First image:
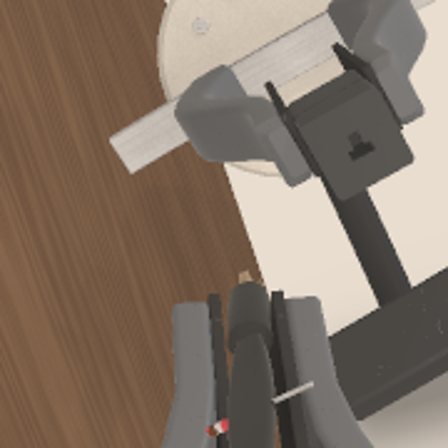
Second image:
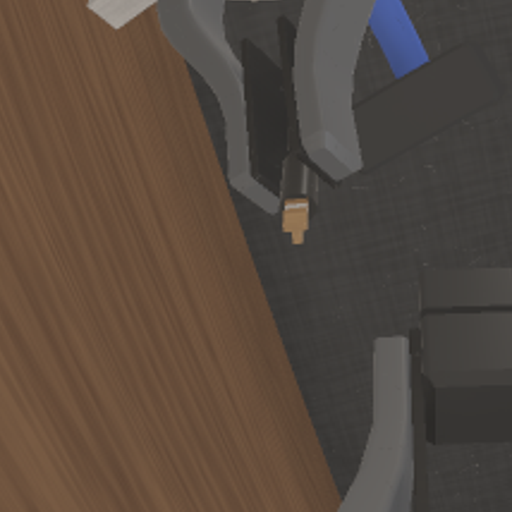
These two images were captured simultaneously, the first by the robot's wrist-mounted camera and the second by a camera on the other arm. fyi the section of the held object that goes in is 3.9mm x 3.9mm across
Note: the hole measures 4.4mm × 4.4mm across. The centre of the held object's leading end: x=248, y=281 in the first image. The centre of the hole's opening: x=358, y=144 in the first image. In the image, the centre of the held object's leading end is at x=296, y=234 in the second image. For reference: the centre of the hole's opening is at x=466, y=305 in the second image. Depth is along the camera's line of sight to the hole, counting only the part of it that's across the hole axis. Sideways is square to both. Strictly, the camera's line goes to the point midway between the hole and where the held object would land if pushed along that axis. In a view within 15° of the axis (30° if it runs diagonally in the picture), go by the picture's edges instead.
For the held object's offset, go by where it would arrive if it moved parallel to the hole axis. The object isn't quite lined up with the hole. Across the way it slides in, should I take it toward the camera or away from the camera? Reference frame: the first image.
toward
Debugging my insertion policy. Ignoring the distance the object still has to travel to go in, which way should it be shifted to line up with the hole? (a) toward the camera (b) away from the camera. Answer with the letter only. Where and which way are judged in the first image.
a
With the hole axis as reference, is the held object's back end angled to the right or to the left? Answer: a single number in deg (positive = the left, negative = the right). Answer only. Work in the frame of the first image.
2.6
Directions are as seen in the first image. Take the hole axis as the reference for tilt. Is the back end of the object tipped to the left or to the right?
left
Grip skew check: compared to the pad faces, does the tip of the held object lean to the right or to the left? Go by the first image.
right
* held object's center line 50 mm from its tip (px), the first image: x=252, y=439
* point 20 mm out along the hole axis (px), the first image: x=380, y=173
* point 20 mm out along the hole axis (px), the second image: x=458, y=233
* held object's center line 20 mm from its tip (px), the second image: x=300, y=173
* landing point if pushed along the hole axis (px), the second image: x=291, y=271
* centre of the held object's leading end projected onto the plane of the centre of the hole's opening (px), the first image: x=245, y=261
